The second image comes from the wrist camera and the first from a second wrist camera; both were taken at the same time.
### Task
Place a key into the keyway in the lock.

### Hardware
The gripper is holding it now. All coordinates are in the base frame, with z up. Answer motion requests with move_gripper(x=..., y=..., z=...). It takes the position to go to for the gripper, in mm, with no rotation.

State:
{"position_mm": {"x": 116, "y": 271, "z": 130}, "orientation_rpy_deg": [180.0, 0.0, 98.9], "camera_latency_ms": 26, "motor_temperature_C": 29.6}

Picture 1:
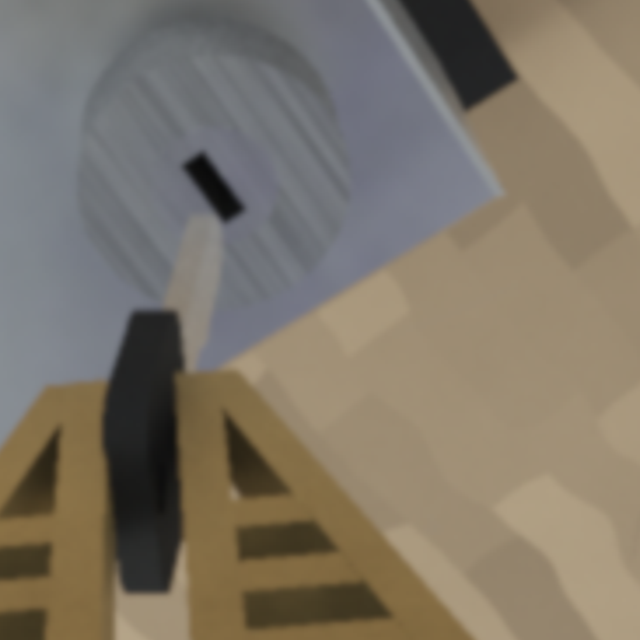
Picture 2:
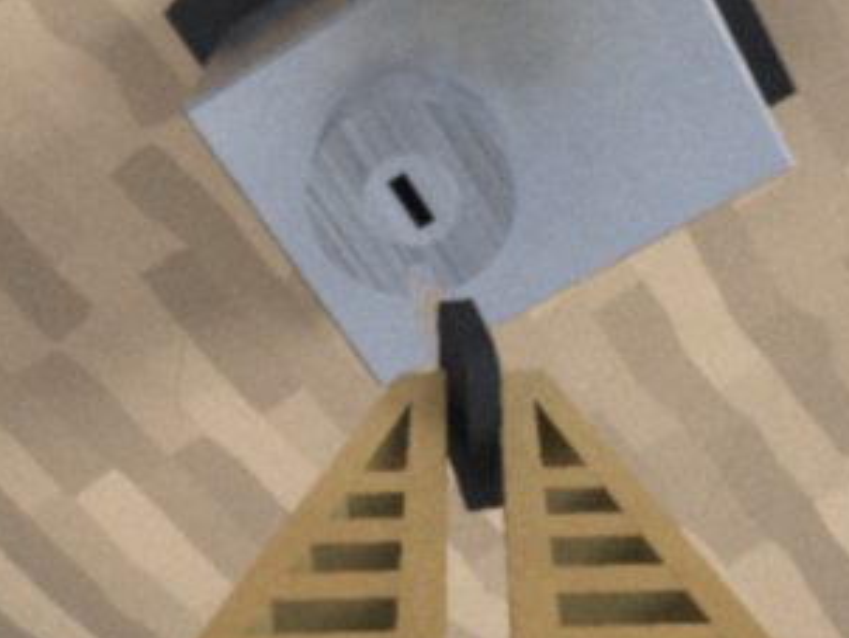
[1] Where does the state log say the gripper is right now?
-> {"x": 116, "y": 271, "z": 130}
